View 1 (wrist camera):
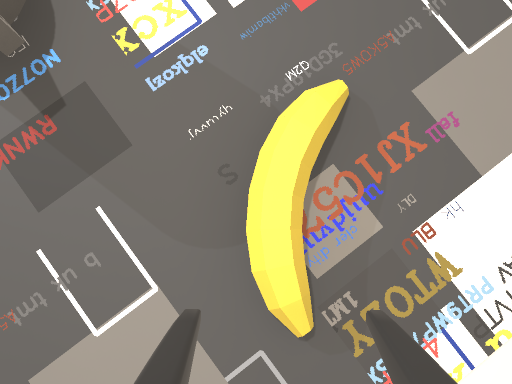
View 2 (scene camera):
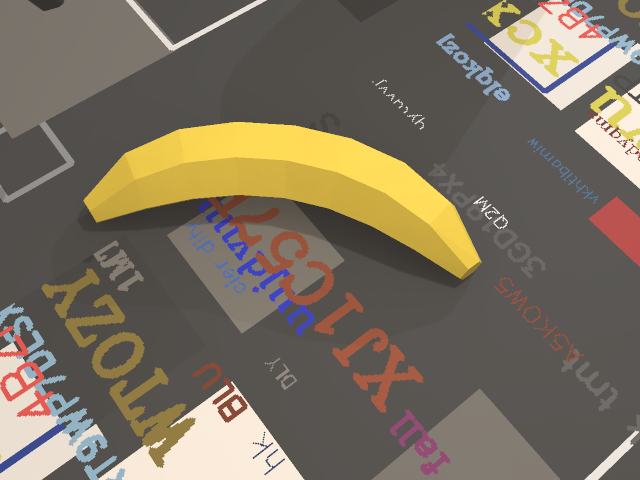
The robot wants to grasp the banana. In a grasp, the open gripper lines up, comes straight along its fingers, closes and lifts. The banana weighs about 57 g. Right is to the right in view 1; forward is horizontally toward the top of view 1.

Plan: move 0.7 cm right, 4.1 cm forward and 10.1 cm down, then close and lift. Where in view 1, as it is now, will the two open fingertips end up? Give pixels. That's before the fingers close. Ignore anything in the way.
(236, 208) and (328, 209)

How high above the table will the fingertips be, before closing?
0.9 cm

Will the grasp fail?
No

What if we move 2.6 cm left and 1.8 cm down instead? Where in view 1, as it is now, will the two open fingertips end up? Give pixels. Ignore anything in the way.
(129, 308) and (276, 309)

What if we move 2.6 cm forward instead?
(202, 228) and (363, 229)

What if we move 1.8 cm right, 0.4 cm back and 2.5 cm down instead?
(259, 317) and (398, 318)
